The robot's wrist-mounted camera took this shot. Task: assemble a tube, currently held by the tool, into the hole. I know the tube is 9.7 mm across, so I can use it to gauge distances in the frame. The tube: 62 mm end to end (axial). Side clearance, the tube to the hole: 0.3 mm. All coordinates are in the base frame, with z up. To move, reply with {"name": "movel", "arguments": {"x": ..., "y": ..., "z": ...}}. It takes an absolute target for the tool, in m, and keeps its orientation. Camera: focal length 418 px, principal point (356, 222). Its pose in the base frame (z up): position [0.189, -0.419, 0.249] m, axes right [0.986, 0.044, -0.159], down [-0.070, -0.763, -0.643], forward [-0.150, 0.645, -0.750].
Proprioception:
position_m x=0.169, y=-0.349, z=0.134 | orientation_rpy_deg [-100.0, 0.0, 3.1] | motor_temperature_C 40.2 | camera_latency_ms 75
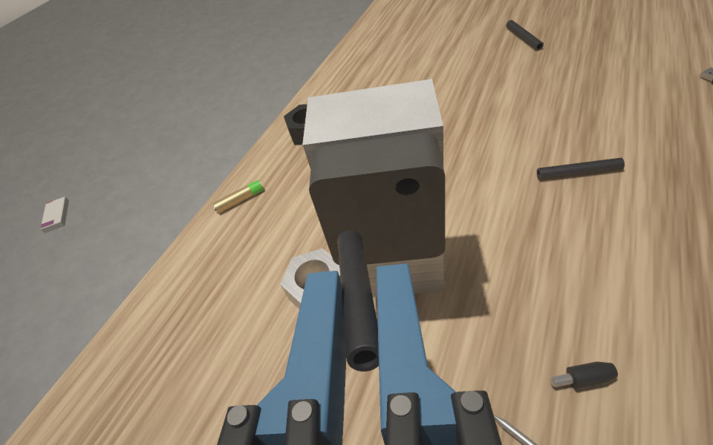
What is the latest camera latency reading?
75 ms

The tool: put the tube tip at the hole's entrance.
{"name": "movel", "arguments": {"x": 0.192, "y": -0.323, "z": 0.135}}

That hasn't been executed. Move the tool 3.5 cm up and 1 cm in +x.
{"name": "movel", "arguments": {"x": 0.179, "y": -0.349, "z": 0.169}}
